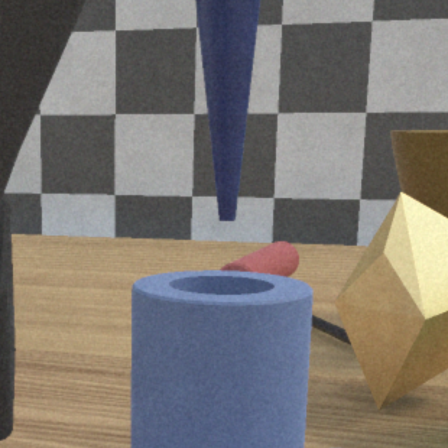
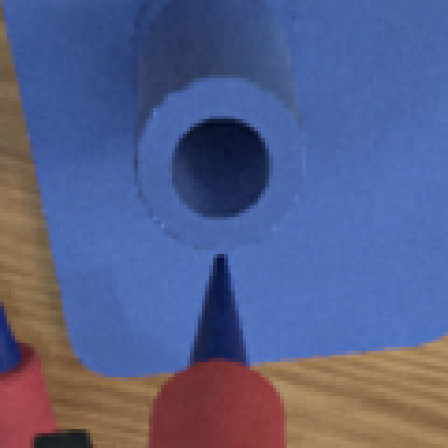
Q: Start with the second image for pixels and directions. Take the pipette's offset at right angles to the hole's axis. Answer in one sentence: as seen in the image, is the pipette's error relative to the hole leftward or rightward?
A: Its error is leftward.
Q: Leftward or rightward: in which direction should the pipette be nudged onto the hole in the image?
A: Rightward
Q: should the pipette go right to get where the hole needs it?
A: yes
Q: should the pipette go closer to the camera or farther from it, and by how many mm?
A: closer to the camera, 9.3 mm
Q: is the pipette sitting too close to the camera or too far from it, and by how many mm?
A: too far from the camera, 9.3 mm
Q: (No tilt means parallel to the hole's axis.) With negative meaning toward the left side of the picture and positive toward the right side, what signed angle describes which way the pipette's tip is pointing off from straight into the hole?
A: +2°
